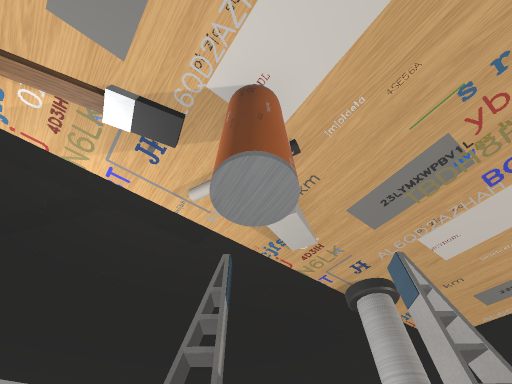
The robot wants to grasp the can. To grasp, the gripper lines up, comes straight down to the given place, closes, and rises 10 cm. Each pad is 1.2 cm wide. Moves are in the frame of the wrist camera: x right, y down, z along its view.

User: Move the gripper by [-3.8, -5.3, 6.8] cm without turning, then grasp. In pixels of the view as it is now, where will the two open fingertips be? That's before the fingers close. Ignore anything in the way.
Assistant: [188, 161] and [286, 160]

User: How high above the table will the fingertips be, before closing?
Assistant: 9.4 cm

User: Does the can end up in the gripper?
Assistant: No

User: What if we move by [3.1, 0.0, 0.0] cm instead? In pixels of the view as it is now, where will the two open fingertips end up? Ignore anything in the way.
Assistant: [302, 262] and [461, 260]

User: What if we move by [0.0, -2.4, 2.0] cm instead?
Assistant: [235, 205] and [370, 204]

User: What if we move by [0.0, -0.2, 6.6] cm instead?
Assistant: [240, 233] and [340, 231]

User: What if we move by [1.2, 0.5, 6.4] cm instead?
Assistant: [257, 244] and [358, 242]

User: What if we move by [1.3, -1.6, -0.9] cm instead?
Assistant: [261, 228] and [435, 226]

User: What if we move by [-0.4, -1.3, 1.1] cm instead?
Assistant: [225, 230] and [370, 228]

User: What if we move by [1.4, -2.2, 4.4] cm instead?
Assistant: [261, 206] and [375, 204]

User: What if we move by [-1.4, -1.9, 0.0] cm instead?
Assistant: [200, 218] and [359, 216]
